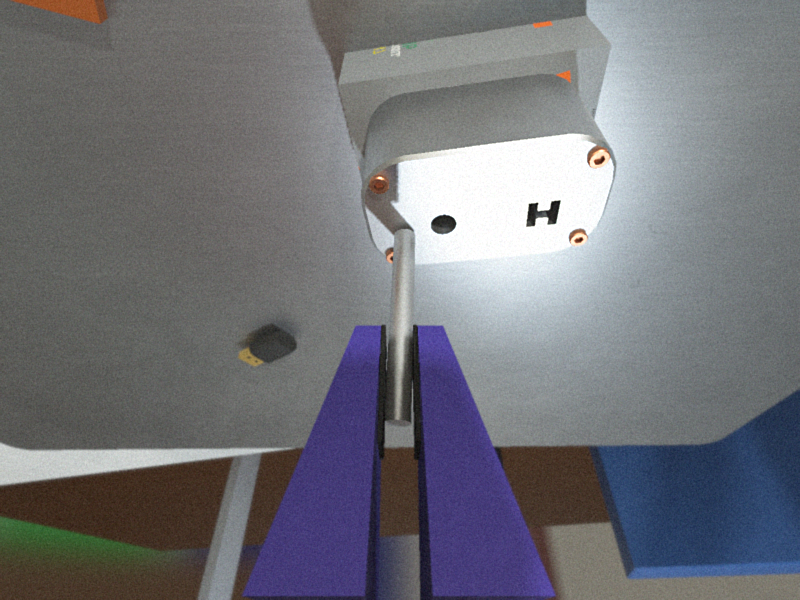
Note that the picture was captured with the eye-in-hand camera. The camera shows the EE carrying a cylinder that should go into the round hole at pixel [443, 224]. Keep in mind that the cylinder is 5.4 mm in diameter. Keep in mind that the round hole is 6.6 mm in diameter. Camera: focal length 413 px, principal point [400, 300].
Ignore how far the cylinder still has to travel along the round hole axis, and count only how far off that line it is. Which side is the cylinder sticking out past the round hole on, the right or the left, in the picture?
left
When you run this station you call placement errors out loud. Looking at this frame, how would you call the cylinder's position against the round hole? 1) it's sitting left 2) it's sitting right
1
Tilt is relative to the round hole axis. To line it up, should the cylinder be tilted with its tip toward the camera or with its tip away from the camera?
Tilt it 9° with its tip away from the camera.
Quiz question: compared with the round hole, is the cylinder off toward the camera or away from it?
Away from it
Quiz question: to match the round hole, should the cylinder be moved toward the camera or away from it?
Toward it
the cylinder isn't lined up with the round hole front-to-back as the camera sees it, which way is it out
back, away from the camera
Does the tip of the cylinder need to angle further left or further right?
Further left
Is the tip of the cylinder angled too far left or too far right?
Too far right
